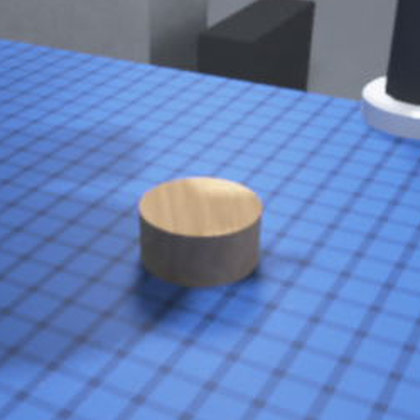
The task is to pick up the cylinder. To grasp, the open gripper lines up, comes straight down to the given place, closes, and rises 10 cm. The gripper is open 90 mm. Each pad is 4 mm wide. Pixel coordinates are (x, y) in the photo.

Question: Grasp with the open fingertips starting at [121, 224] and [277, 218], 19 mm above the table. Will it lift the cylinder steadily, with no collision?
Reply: Yes.
